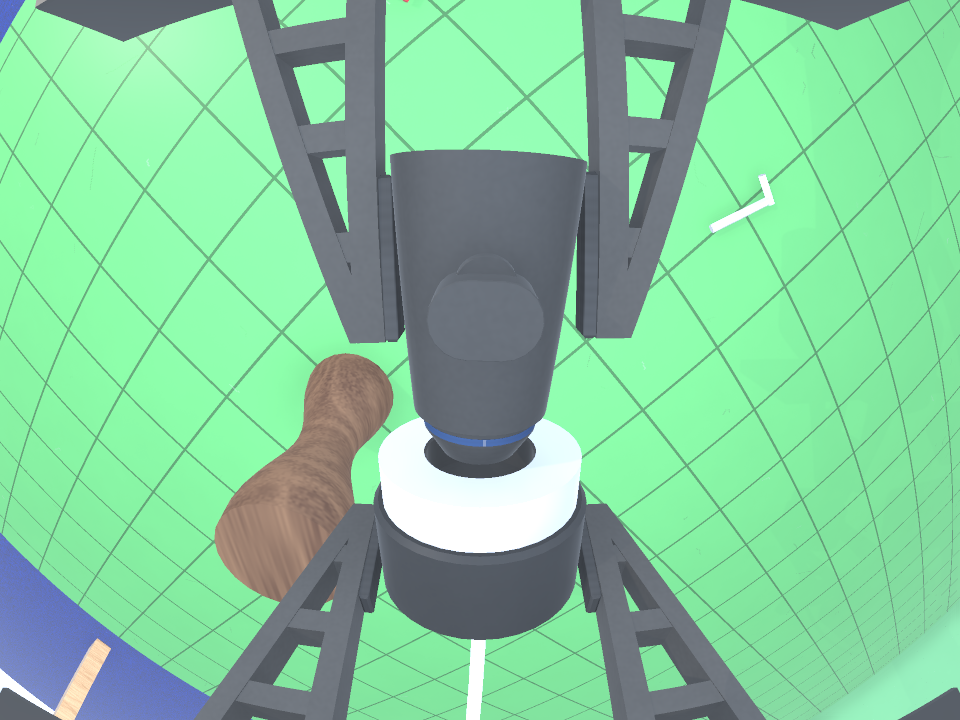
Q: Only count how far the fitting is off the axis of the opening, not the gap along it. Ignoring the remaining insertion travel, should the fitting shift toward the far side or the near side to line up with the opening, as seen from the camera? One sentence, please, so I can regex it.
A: It should shift toward the far side.

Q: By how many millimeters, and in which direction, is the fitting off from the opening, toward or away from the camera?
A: 4.3 mm toward the camera

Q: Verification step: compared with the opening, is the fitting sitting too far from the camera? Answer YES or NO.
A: NO

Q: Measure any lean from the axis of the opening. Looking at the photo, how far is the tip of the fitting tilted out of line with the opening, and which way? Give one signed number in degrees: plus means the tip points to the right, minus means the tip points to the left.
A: -2°

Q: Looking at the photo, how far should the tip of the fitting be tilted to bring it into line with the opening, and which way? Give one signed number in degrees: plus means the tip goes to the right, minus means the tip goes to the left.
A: 2°

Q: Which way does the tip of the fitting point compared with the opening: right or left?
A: Left

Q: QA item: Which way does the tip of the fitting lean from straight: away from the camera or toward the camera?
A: The tip leans 2° away from the camera.

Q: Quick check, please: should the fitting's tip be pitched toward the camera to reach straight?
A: Yes

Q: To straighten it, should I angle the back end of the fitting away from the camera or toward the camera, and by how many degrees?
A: Away from the camera, 2 degrees
